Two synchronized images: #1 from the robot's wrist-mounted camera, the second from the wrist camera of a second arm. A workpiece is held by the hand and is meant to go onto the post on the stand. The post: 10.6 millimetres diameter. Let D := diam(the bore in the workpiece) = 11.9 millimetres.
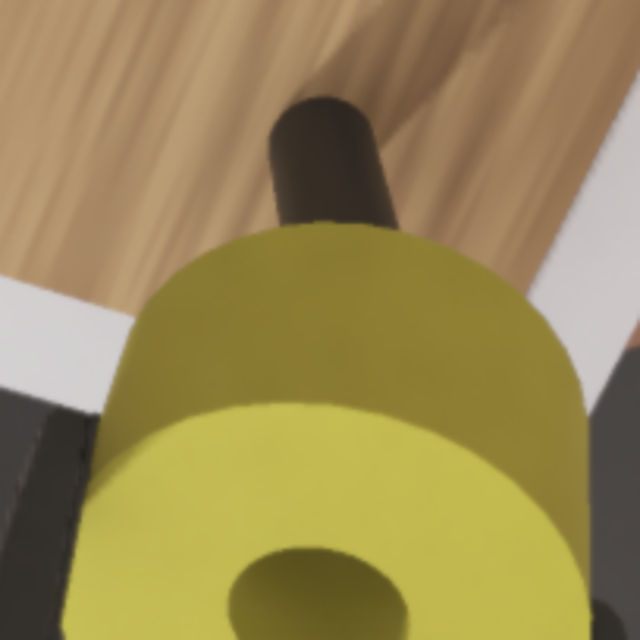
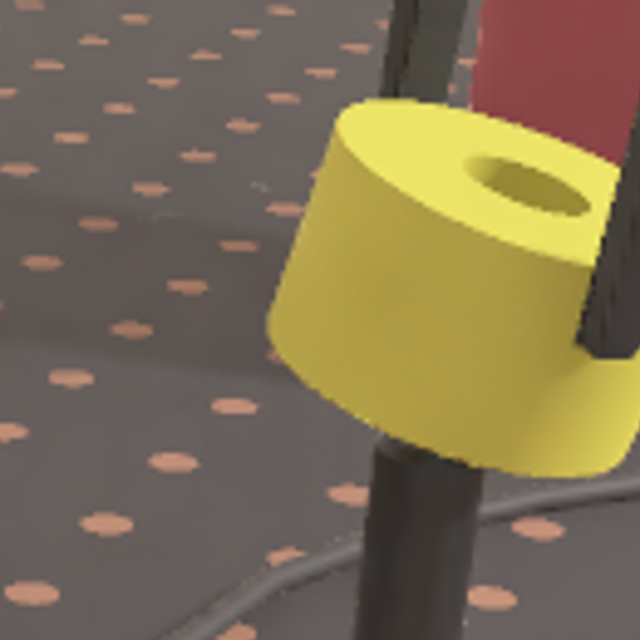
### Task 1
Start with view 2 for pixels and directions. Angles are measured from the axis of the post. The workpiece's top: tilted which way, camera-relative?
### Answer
Toward the camera.
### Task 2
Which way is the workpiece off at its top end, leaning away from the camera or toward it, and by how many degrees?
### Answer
Toward the camera, 2°
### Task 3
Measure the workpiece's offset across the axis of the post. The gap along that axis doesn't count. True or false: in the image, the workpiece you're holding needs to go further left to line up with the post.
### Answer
True
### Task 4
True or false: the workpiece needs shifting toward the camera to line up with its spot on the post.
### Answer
False
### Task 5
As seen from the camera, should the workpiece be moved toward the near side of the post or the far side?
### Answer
far
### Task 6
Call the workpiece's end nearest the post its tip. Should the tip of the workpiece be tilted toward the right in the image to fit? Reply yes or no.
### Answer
yes
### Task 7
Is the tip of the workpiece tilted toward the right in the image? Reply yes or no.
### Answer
no
